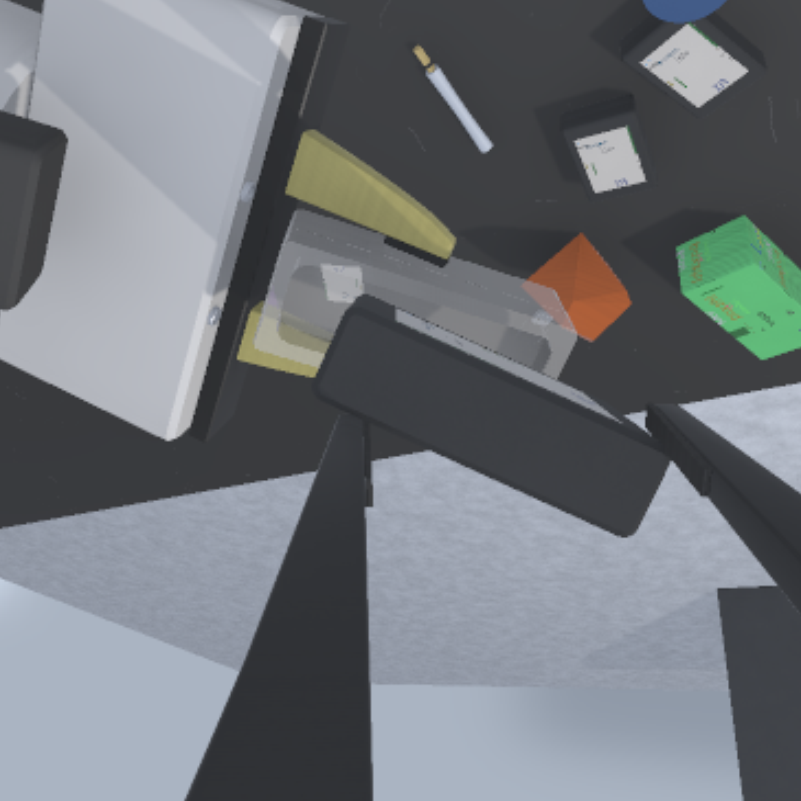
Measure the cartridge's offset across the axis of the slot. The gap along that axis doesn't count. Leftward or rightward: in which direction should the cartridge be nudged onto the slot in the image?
Leftward
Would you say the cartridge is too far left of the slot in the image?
No
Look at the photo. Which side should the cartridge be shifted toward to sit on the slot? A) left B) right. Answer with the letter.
A
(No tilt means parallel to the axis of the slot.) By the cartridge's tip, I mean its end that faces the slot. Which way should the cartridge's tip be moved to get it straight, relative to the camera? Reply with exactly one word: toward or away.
toward
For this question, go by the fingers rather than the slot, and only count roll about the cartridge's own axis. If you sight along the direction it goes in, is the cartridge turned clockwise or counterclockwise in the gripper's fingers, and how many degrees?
Clockwise, 26 degrees
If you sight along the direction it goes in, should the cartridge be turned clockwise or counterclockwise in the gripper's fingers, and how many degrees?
Counterclockwise, 26 degrees
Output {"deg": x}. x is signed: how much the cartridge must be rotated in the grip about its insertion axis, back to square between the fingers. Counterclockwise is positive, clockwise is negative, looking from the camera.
{"deg": 26}
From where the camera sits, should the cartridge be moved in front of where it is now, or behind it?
in front
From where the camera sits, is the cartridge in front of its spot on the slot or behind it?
behind
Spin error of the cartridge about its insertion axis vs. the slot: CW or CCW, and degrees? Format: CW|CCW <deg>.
CW 6
